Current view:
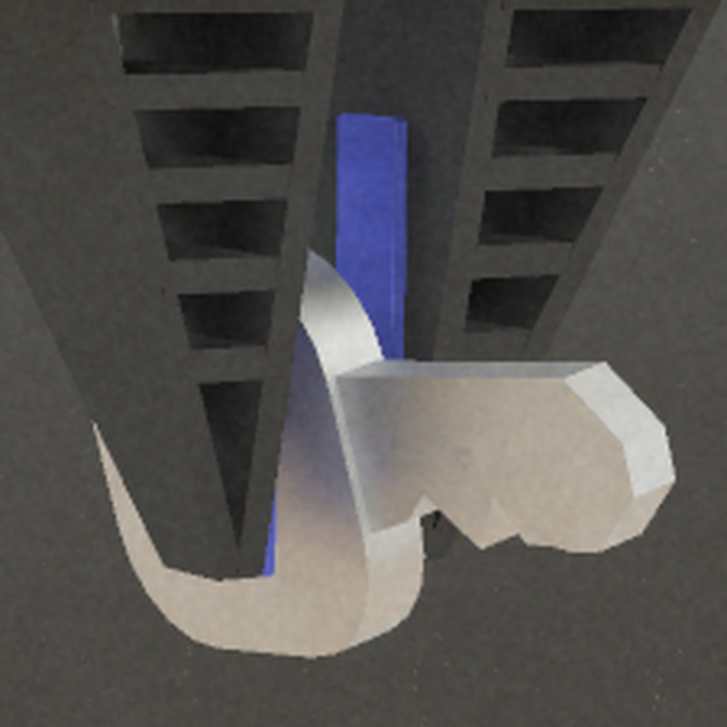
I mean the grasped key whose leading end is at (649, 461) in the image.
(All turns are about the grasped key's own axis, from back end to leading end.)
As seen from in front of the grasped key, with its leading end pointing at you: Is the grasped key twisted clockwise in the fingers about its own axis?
No
